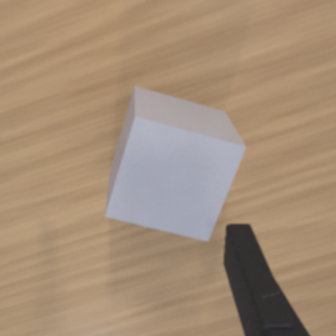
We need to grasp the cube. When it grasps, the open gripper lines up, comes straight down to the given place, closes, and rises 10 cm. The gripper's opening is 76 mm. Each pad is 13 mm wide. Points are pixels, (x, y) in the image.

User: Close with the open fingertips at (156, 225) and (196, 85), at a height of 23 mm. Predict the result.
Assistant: It's held firmly, and lifts cleanly.
